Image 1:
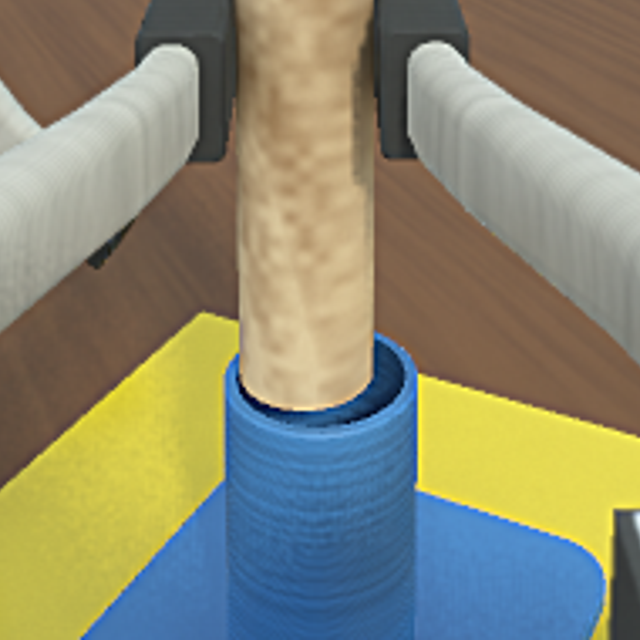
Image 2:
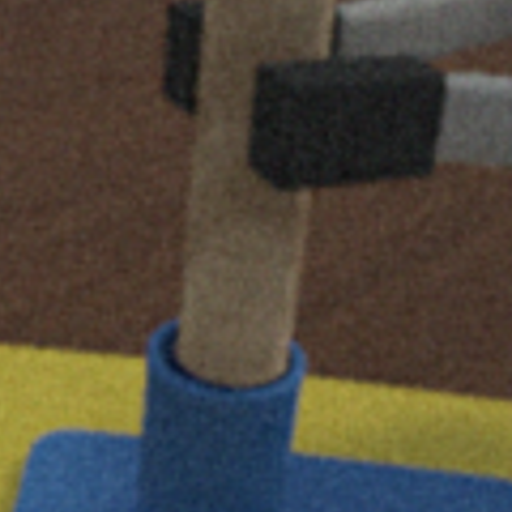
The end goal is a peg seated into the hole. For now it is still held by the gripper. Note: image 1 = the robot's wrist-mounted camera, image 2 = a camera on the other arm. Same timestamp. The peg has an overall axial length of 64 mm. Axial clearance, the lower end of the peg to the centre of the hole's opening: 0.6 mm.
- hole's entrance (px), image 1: [321, 374]
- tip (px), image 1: [306, 369]
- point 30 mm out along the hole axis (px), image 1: [320, 144]
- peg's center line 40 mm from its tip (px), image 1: [305, 59]
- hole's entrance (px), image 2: [226, 352]
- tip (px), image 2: [232, 355]
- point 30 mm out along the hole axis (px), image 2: [246, 169]
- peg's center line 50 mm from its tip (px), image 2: [266, 33]
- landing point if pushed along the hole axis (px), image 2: [231, 358]
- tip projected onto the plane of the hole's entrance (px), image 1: [306, 374]

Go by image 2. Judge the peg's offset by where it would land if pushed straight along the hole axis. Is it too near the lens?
Yes

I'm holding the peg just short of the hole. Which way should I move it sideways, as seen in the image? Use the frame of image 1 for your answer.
Right.

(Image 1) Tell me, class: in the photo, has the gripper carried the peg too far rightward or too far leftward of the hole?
It has carried it too far leftward.
